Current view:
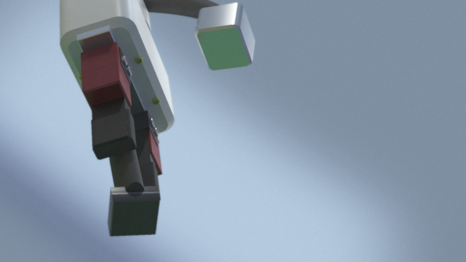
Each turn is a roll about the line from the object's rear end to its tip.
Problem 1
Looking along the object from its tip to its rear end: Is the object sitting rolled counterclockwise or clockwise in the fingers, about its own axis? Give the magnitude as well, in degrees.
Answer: Clockwise, 24.2°

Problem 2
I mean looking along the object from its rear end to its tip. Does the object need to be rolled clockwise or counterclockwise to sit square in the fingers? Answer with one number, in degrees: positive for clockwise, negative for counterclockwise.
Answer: 24.2

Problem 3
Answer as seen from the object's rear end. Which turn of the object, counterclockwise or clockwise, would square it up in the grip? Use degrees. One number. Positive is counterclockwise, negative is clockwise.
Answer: -24.2

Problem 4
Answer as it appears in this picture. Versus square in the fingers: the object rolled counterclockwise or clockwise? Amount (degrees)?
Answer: Clockwise, 24.2°

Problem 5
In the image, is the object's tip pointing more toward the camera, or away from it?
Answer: Toward
